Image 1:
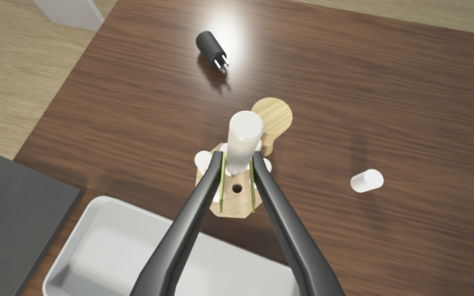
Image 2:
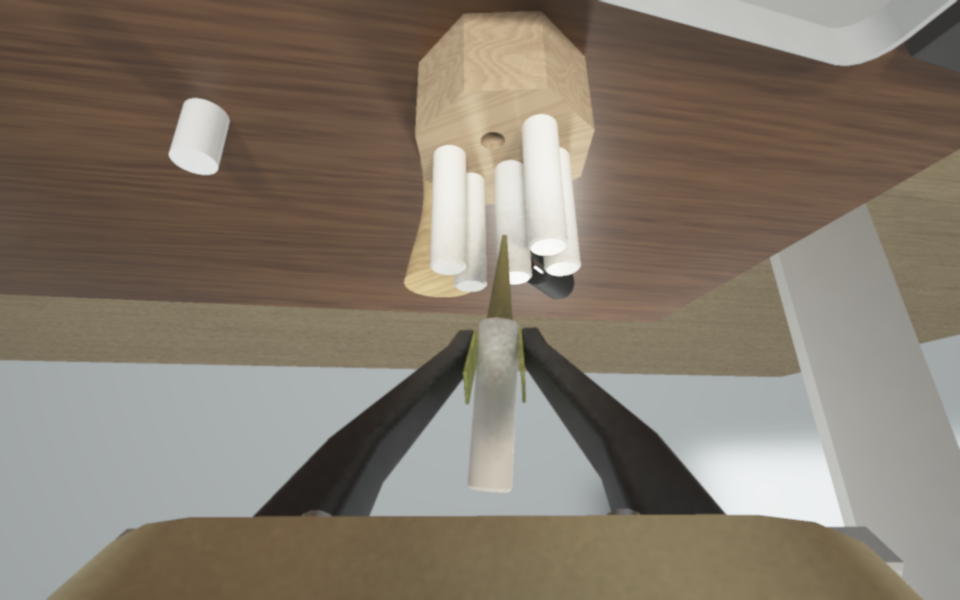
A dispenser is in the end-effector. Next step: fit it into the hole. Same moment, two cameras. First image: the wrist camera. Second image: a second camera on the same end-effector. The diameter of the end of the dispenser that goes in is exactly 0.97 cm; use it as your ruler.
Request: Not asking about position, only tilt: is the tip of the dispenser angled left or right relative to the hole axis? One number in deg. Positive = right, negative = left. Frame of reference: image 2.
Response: 5
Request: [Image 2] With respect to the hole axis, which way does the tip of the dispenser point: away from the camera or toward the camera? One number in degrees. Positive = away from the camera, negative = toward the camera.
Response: -1
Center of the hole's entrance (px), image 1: (237, 188)
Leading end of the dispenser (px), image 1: (232, 177)
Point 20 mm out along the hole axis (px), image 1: (237, 184)
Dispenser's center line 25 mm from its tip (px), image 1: (235, 168)
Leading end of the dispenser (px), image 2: (504, 235)
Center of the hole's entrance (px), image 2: (492, 140)
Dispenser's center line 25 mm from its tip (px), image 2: (500, 297)
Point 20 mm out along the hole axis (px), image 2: (493, 180)
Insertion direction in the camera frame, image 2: [-0.01, -0.93, 0.35]
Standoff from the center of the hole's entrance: 45 mm
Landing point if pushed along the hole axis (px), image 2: (501, 140)
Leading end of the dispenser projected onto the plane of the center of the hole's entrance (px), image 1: (233, 187)
